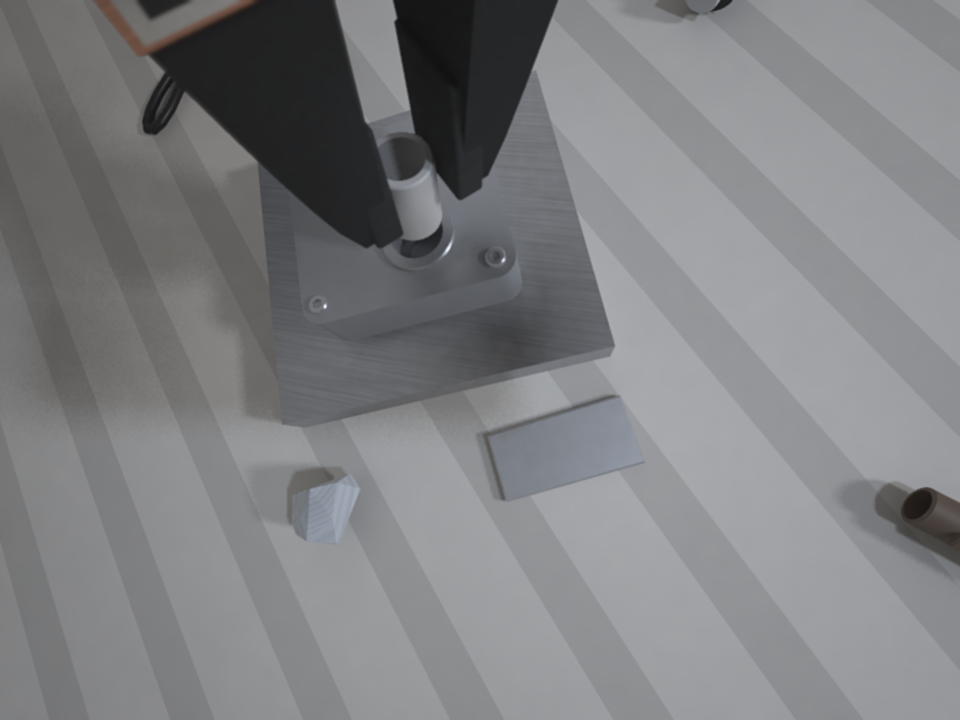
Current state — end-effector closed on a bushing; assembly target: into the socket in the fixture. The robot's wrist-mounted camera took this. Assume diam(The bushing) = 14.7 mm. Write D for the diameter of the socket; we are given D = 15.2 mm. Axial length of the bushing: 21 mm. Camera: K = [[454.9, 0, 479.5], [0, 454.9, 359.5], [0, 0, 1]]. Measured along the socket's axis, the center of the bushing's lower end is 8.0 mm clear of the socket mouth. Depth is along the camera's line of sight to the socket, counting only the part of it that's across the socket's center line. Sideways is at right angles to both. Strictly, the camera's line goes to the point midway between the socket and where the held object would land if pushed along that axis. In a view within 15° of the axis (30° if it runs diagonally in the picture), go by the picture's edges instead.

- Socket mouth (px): [416, 232]
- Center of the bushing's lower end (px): [413, 215]
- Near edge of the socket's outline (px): [429, 253]
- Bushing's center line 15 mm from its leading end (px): [404, 177]
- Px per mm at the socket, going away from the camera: 3.2
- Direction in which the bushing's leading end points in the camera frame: [0.00, 0.26, 0.97]
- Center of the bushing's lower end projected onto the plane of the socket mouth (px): [422, 229]

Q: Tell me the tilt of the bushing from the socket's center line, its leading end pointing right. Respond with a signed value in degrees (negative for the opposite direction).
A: -10

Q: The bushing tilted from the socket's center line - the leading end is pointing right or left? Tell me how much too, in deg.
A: 10° left
